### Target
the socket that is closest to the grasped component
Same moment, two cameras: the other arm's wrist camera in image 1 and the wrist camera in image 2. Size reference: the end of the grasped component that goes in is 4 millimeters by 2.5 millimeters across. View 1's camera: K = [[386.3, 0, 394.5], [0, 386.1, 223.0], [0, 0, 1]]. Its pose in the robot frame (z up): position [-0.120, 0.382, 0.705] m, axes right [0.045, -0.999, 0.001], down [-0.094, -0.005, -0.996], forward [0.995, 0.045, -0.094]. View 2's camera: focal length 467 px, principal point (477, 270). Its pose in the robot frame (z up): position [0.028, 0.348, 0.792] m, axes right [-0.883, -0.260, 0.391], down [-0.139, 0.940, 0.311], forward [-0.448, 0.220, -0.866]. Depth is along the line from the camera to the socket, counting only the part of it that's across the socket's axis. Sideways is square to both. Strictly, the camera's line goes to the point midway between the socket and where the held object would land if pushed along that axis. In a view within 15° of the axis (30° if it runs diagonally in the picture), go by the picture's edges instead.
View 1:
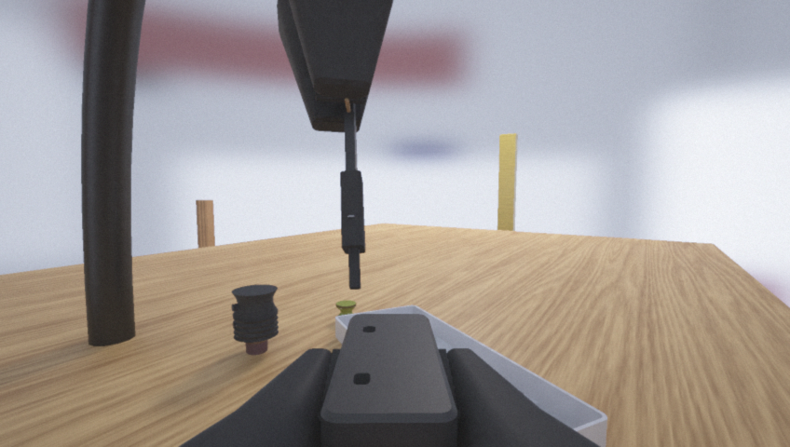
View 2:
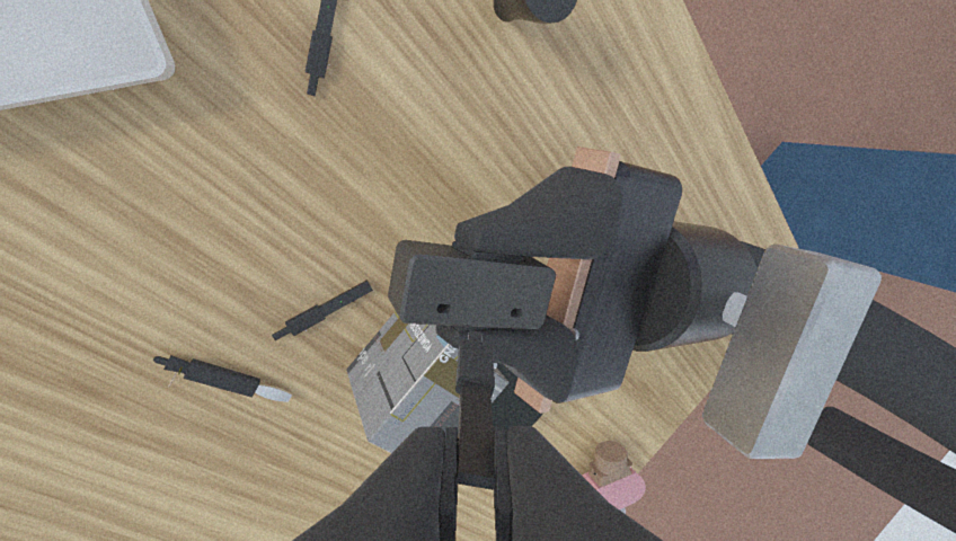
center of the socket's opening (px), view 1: (369, 329)
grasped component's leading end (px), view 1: (355, 288)
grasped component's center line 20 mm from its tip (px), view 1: (352, 206)
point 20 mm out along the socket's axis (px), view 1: (369, 249)
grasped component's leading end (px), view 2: (475, 334)
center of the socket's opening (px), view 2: (444, 308)
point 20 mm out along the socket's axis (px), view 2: (467, 337)
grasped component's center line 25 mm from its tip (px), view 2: (475, 381)
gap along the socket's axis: 11.8 mm
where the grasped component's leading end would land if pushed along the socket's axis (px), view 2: (460, 318)
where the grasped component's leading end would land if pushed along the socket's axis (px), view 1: (355, 338)
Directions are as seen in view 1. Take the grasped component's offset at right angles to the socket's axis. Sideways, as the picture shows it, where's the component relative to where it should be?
Too far left
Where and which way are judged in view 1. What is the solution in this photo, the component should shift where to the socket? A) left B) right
B
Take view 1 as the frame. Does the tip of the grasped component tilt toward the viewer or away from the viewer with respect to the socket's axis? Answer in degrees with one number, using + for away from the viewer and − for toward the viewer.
-22
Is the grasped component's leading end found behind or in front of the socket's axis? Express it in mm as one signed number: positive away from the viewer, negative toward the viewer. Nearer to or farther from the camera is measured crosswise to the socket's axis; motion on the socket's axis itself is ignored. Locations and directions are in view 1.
-5.9
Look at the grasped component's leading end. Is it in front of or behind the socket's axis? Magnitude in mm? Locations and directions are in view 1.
5.9 mm in front
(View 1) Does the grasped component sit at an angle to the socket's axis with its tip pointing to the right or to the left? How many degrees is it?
2° right
